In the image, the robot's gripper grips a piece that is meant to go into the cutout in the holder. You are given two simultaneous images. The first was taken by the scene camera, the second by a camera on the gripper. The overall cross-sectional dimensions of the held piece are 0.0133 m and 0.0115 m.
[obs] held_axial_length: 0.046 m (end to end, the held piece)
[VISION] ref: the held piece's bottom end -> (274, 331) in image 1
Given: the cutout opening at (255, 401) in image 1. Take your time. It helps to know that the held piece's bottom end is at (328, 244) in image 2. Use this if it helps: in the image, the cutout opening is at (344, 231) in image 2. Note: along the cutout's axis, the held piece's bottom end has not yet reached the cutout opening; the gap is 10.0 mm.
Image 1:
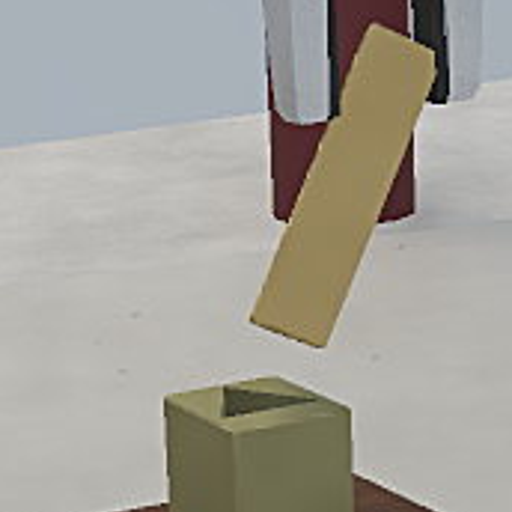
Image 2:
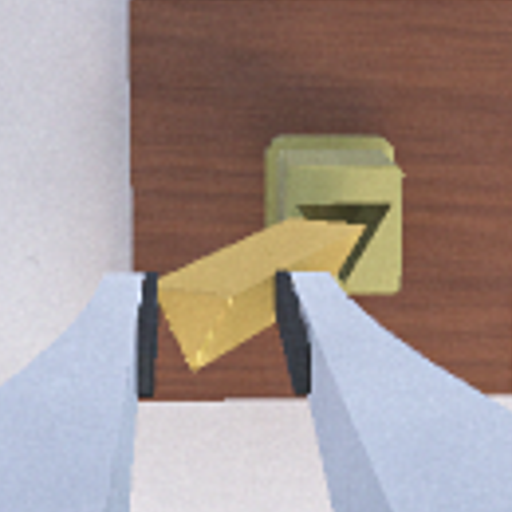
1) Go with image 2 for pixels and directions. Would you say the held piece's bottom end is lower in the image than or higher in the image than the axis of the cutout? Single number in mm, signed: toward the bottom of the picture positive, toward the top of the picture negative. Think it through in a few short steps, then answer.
Tip at (328, 244), cutout at (344, 231)
Gap along the axis ≈ 10.0 mm
Pushed straight in, it lands at (322, 232)
Its miss has a component of 1.1 px toward the bottom of the picture
Scale that way ≈ 5.82 px/mm
Offset = 1.1 / 5.82 = 0.2 mm
Answer: +0.2
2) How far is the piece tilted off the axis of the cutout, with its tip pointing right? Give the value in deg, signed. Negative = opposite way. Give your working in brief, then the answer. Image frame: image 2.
Tip at (328, 244)
30 mm back along its center line: (245, 288)
If it were straight, that would be at (351, 286)
The difference has a component of 103.2 px left
At about 7.06 px/mm, that's 103.2 / 7.06 = 14.6 mm
Its rear end leans asin(14.6 / 30) = 29° that way, so its tip points right
Answer: +29
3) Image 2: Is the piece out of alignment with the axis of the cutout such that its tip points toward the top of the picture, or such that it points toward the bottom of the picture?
up
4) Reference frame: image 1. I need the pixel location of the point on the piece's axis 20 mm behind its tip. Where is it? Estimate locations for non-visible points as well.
(325, 204)
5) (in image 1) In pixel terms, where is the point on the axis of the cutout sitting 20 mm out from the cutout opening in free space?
(249, 268)
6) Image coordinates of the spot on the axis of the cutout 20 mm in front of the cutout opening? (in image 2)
(359, 255)
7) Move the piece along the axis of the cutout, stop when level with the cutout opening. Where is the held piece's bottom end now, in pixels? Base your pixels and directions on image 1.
(276, 397)
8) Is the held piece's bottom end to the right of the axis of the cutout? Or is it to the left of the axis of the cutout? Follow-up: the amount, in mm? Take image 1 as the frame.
3.1 mm right
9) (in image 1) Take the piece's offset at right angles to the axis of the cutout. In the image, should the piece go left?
Yes
